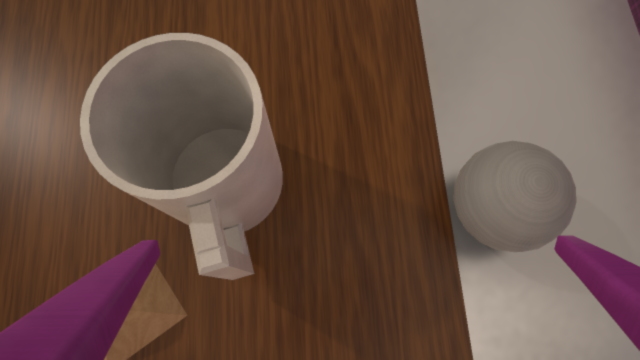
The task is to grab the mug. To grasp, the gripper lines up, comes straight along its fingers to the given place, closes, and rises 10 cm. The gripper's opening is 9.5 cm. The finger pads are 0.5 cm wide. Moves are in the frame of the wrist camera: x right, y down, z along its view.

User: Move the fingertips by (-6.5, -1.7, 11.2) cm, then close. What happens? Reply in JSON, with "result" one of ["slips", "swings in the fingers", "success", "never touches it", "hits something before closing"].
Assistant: {"result": "success"}
